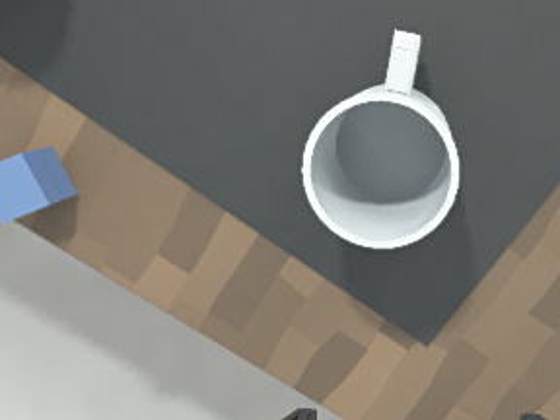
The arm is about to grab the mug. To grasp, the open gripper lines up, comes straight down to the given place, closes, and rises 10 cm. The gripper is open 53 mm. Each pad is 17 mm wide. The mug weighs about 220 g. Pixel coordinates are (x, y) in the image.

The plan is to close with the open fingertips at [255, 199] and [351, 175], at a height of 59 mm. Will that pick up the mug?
Yes
